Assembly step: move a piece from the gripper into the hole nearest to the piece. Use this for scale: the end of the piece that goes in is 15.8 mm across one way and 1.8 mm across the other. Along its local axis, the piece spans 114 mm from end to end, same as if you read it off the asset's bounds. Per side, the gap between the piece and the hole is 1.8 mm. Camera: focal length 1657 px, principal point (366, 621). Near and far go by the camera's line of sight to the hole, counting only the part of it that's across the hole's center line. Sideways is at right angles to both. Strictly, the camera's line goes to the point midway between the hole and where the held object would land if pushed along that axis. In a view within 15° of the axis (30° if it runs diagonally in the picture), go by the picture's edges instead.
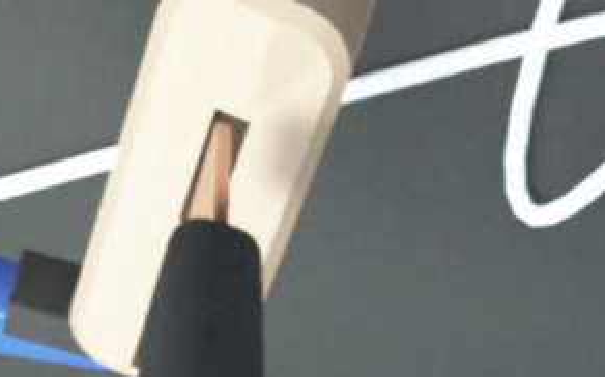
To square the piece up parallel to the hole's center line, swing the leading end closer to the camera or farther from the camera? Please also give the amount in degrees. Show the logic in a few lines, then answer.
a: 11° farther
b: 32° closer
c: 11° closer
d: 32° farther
Leading end at (208, 158)
50 mm back along its center line: (200, 317)
If it were straight, that would be at (118, 360)
The difference has a component of 67.4 px closer to the camera
At about 7.17 px/mm, that's 67.4 / 7.17 = 9.4 mm
Its back end leans asin(9.4 / 50) = 11° that way, so its leading end points farther from the camera
=> c
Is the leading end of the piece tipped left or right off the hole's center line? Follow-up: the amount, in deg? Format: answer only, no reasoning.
7° left
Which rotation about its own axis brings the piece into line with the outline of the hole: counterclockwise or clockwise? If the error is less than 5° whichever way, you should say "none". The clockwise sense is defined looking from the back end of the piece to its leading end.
none
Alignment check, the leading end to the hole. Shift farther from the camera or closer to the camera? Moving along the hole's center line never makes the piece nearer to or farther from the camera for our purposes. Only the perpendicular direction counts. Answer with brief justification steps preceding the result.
Leading end at (208, 158), hole at (213, 172)
Gap along the axis ≈ 12.1 mm
Pushed straight in, it lands at (226, 119)
Its miss has a component of 53.5 px closer to the camera
Scale that way ≈ 6.21 px/mm
Offset = 53.5 / 6.21 = 8.6 mm
=> farther
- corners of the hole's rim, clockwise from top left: (214, 107), (251, 122), (212, 233), (177, 220)
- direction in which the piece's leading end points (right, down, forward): [-0.06, -0.58, 0.81]
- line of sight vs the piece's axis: 20°
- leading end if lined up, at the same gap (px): (195, 212)
